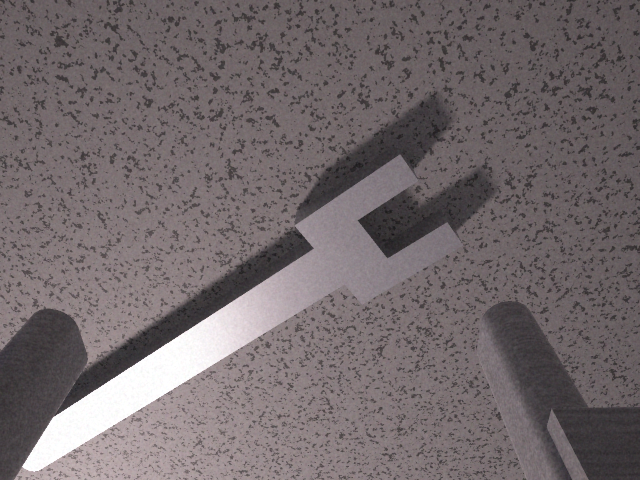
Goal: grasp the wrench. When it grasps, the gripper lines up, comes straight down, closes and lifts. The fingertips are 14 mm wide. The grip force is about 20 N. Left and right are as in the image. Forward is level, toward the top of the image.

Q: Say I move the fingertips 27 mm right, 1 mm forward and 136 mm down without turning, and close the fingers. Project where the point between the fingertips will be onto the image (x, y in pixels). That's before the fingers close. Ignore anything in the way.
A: (372, 124)

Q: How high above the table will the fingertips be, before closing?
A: 8 mm

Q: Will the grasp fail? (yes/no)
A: yes
